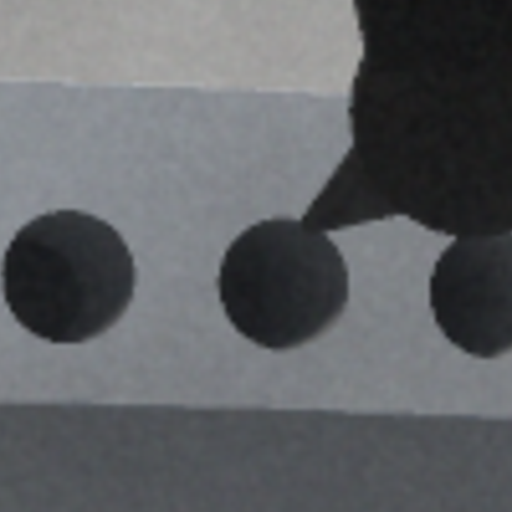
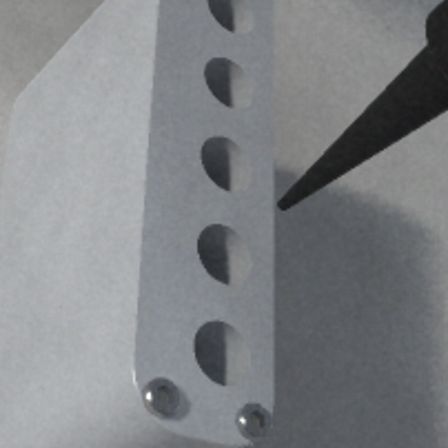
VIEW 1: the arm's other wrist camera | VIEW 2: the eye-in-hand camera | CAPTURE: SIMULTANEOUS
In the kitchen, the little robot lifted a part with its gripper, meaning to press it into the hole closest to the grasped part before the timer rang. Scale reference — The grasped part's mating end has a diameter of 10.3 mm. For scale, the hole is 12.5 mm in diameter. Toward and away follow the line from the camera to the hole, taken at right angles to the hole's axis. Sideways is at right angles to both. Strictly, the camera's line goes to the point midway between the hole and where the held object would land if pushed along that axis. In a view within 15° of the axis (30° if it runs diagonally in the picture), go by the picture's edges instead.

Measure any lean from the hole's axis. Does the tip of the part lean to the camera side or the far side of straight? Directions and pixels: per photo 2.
It leans to the far side, by 3°.

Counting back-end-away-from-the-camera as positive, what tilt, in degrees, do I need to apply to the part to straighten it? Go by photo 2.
3 degrees

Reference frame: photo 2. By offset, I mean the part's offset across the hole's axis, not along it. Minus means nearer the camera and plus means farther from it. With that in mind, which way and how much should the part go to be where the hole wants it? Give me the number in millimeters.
+4.4 mm

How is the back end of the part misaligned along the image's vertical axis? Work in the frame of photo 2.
Tilted up
